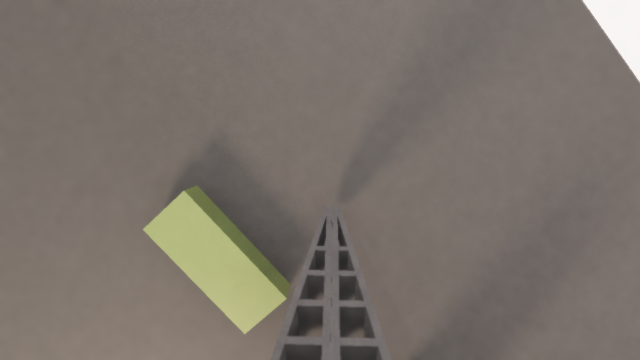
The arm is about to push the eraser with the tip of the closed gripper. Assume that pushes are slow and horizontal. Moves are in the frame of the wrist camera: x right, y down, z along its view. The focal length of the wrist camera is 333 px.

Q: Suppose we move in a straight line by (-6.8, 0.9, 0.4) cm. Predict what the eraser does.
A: It slides, and turns counterclockwise by about 40° (seen from above).
